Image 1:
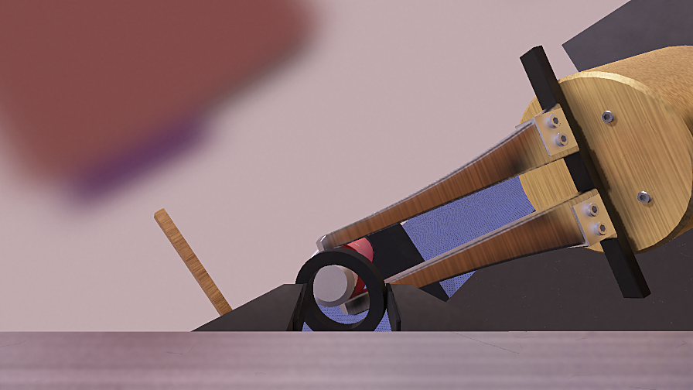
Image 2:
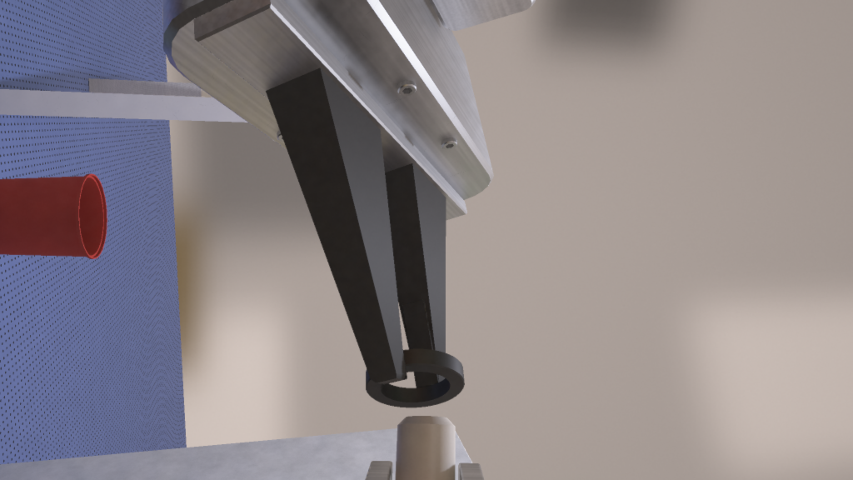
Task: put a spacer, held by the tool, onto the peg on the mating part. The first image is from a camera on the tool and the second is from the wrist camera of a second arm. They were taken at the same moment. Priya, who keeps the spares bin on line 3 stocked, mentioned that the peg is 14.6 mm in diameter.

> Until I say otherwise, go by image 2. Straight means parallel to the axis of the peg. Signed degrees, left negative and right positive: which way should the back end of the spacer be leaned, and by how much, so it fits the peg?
+4°
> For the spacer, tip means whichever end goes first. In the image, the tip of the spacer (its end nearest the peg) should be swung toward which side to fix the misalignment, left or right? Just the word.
left
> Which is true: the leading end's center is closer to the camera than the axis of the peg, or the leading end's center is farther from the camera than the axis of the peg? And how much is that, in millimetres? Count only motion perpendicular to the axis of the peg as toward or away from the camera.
4 mm closer
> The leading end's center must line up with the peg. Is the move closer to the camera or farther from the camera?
Farther
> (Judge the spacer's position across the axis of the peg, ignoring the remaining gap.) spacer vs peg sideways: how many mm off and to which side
3 mm, left
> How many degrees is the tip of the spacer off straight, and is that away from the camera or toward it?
18°, toward the camera
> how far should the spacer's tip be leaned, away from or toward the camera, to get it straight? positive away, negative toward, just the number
+18°
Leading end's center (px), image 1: (342, 292)
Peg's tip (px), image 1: (328, 282)
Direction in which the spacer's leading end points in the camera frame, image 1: [0.34, -0.13, 0.93]
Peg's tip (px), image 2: (426, 417)
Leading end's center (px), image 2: (415, 387)
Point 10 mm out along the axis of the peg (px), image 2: (427, 377)
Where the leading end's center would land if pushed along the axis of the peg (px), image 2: (414, 416)
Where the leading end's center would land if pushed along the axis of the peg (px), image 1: (345, 288)
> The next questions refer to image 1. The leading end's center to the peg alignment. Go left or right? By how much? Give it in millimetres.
5 mm left
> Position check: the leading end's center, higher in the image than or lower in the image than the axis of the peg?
Lower
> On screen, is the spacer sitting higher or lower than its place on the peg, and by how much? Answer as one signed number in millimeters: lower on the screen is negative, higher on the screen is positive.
-1 mm
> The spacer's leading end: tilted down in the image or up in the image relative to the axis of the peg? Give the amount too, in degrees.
10° up
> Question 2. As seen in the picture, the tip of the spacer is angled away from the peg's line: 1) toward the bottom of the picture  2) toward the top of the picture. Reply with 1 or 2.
2
